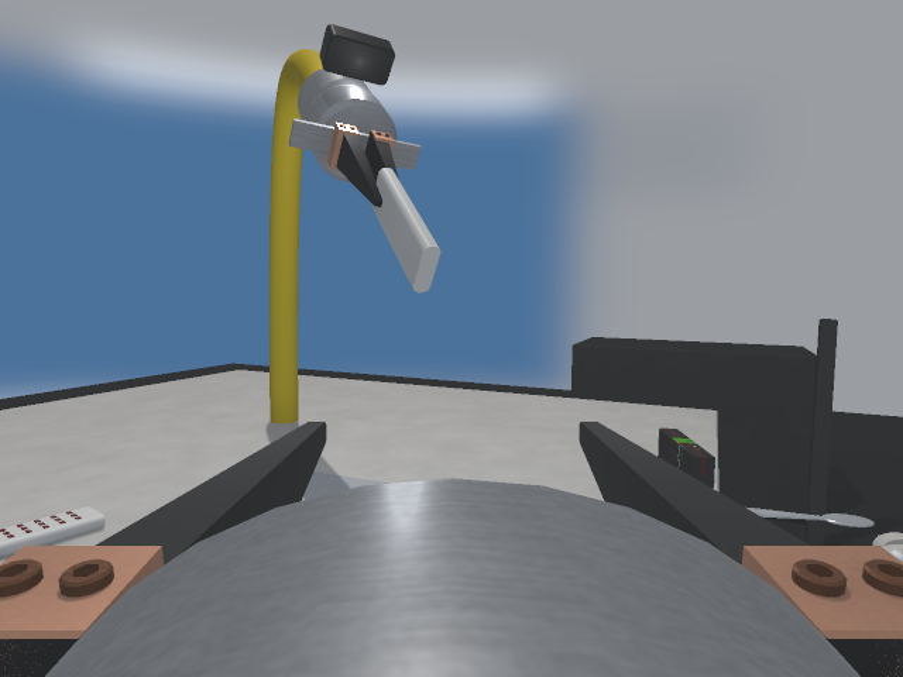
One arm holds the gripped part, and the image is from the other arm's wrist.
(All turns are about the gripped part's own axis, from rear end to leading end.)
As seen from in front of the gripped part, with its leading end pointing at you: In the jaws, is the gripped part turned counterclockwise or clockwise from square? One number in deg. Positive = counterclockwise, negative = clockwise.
4
